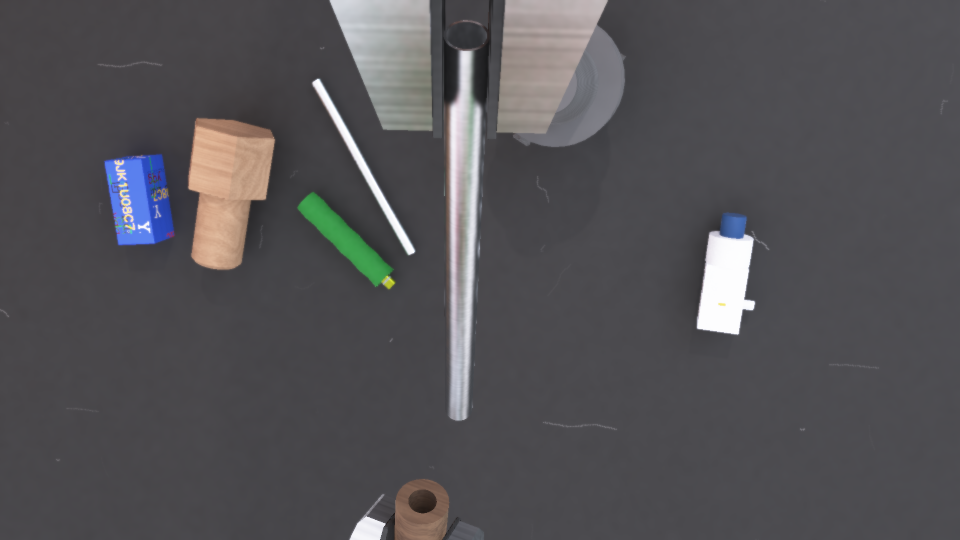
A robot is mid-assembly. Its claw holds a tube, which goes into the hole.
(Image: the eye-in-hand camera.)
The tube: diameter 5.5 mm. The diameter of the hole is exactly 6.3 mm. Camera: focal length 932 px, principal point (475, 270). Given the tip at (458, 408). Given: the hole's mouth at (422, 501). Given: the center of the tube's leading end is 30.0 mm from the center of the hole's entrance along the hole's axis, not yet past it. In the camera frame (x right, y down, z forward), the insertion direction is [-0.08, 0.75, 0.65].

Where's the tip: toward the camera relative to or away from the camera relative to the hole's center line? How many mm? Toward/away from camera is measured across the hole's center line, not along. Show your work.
Tip at (458, 408), hole at (422, 501)
Gap along the axis ≈ 30.0 mm
Pushed straight in, it lands at (449, 496)
Its miss has a component of 7.2 px away from the camera
Scale that way ≈ 3.77 px/mm
Offset = 7.2 / 3.77 = 1.9 mm
Answer: 1.9 mm away
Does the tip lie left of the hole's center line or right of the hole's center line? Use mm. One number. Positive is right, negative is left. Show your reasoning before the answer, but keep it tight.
Tip at (458, 408), hole at (422, 501)
Gap along the axis ≈ 30.0 mm
Pushed straight in, it lands at (449, 496)
Its miss has a component of 26.5 px right
Scale that way ≈ 4.48 px/mm
Offset = 26.5 / 4.48 = 5.9 mm
Answer: 5.9
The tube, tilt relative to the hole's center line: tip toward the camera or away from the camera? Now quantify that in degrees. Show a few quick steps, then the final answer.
If it were straight, the tube would be seen about 41° from end-on
It's seen about 27° from end-on
Its back end leans 41 - 27 = 14° toward the camera, so its tip points away from the camera
Answer: 14° away
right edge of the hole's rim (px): (436, 502)
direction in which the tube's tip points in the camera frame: [-0.02, 0.58, 0.81]
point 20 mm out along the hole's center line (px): (426, 444)
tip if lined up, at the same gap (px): (428, 413)
